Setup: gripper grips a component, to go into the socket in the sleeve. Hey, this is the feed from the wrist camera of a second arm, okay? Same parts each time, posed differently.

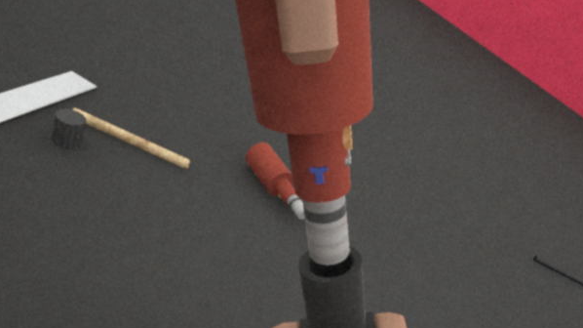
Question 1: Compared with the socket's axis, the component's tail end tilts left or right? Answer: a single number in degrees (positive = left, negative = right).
0

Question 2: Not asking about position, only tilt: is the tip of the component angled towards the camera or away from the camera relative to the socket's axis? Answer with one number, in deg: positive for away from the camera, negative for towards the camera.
0
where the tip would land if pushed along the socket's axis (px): [330, 262]
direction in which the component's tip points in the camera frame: [0.08, 0.79, 0.61]

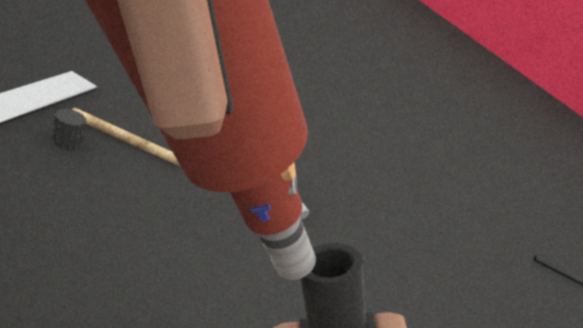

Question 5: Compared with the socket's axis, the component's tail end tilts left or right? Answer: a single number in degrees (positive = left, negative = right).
9

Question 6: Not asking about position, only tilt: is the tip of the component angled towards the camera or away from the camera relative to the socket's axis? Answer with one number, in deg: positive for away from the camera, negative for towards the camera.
14
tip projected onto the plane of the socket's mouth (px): [298, 278]
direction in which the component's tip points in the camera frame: [0.21, 0.60, 0.77]

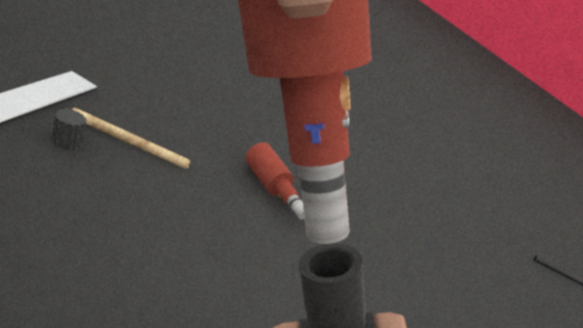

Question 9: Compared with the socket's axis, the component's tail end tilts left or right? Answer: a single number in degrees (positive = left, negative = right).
0

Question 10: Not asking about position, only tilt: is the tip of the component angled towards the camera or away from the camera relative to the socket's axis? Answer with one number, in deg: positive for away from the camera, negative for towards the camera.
-9
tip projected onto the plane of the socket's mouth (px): [332, 274]
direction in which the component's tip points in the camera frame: [0.09, 0.88, 0.47]

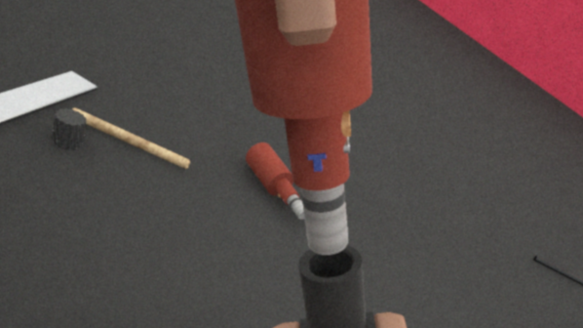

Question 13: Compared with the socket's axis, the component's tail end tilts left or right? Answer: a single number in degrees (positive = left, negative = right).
0

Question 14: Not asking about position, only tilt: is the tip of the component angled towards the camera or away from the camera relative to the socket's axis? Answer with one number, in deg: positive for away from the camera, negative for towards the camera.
0
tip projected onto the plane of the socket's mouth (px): [330, 261]
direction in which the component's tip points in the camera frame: [0.08, 0.79, 0.61]

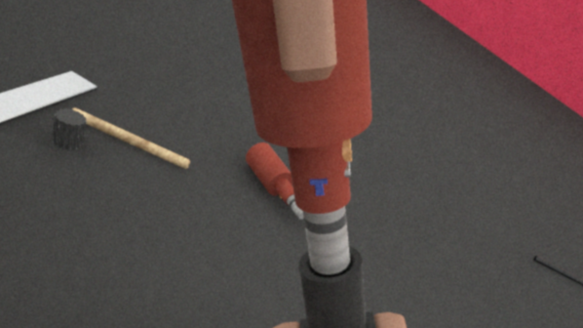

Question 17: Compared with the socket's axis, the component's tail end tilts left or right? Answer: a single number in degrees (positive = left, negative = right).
0

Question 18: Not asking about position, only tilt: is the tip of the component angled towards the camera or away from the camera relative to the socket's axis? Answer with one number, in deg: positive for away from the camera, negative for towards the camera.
0
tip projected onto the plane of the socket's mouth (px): [330, 262]
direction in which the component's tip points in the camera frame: [0.09, 0.79, 0.61]

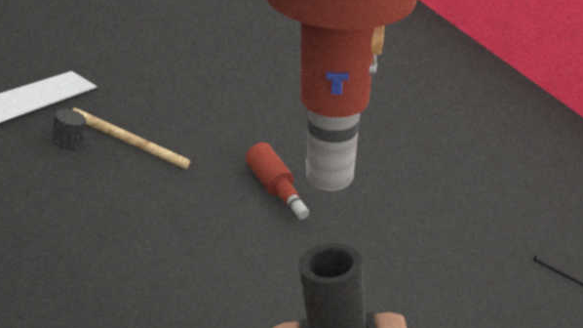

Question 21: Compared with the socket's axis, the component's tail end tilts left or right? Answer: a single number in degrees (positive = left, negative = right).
-7

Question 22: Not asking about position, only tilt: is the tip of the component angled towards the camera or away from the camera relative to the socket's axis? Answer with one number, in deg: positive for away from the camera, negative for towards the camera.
11
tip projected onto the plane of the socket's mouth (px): [339, 277]
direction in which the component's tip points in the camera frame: [-0.05, 0.67, 0.74]
